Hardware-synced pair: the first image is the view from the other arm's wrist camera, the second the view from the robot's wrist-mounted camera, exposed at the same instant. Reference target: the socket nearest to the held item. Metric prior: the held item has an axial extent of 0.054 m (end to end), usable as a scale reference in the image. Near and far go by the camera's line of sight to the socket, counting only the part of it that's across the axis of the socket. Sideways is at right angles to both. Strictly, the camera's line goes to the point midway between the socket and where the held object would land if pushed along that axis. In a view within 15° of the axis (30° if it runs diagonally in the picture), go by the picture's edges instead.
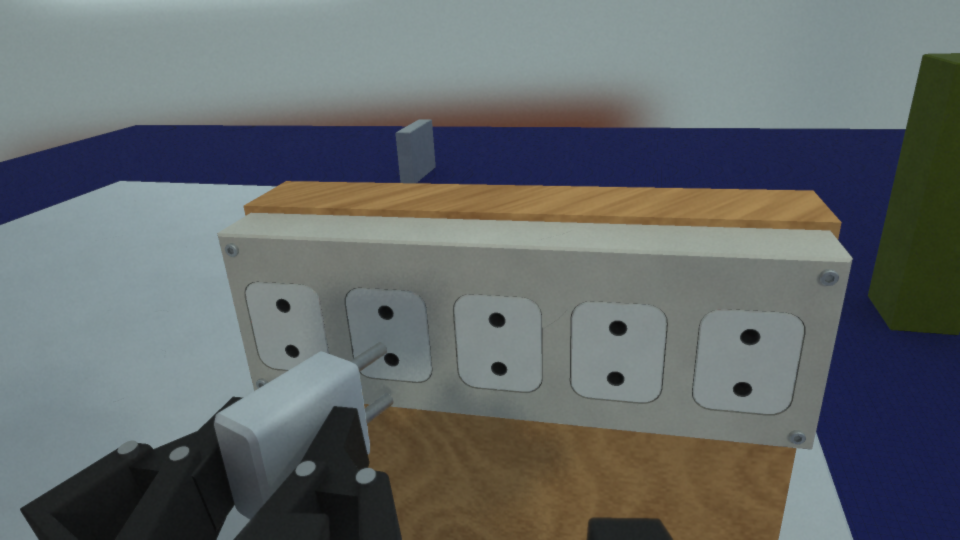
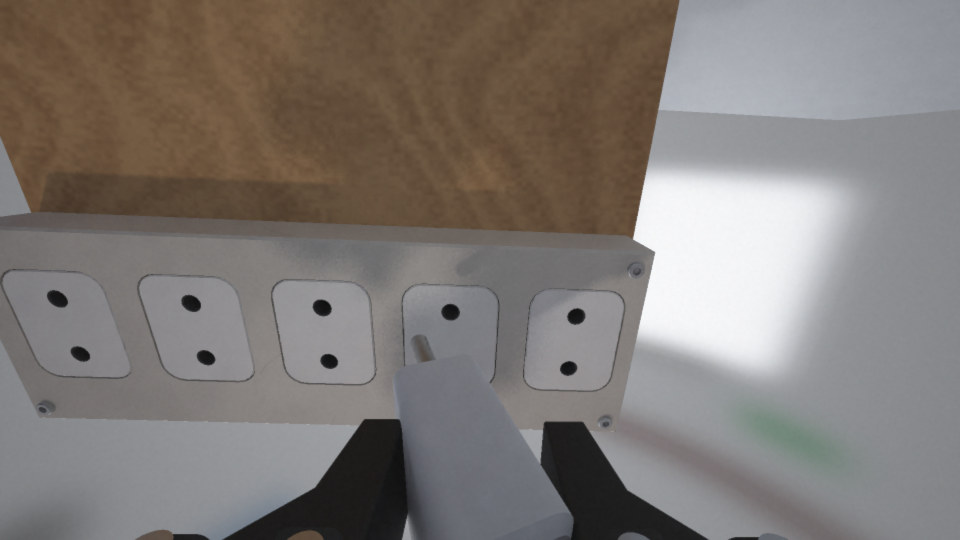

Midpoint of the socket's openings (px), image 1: (388, 336)
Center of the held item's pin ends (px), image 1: (386, 373)
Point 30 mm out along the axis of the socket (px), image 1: (354, 386)
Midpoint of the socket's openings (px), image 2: (450, 339)
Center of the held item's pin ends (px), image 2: (419, 372)
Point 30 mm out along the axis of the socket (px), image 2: (439, 404)
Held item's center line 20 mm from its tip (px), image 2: (439, 428)
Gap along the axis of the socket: 19.8 mm
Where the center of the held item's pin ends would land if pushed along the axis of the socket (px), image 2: (430, 334)
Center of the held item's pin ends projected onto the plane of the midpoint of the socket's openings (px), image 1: (406, 341)

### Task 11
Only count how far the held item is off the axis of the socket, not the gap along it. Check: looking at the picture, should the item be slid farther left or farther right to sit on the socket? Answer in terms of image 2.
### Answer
Farther right

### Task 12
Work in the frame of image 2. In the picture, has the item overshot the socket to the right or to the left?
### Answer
It has overshot to the left.

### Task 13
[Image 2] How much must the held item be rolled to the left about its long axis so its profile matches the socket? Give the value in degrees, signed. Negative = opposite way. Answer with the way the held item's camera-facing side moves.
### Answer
-1

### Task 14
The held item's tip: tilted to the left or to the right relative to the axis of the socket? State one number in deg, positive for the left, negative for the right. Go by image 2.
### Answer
21

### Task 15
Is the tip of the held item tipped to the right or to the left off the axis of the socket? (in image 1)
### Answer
Right

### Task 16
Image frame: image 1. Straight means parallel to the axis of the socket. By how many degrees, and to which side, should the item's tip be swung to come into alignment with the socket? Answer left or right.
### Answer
18 degrees, left
